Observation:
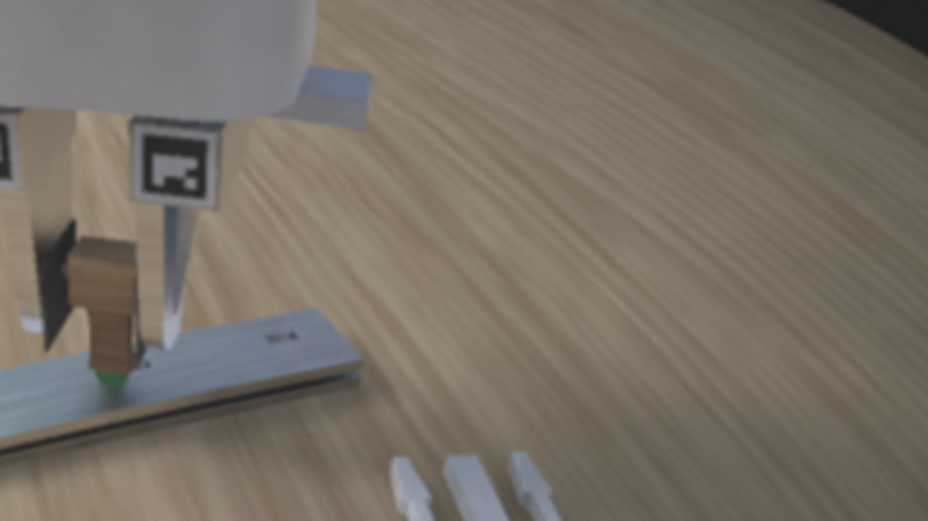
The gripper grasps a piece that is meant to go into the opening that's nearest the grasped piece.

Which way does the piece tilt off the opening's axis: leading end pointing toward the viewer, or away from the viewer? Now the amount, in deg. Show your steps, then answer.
If it were straight, the piece would be seen about 54° from end-on
It's seen about 54° from end-on
Its back end leans 54 - 54 = 0°
=> 0 degrees

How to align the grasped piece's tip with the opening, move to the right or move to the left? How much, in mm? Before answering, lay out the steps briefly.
Leading end at (112, 383), opening at (133, 366)
Gap along the axis ≈ 0.1 mm
Pushed straight in, it lands at (112, 384)
Its miss has a component of 20.7 px to the left
Scale that way ≈ 4.18 px/mm
Offset = 20.7 / 4.18 = 5.0 mm
=> Right, 5.0 mm

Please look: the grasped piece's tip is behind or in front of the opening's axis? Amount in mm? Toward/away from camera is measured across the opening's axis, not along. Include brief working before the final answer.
Leading end at (112, 383), opening at (133, 366)
Gap along the axis ≈ 0.1 mm
Pushed straight in, it lands at (112, 384)
Its miss has a component of 17.3 px toward the viewer
Scale that way ≈ 2.43 px/mm
Offset = 17.3 / 2.43 = 7.1 mm
=> In front, 7.1 mm
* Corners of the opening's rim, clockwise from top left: (114, 365), (146, 358), (151, 367), (119, 374)
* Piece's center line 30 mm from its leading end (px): (109, 274)
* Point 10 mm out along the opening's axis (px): (132, 332)
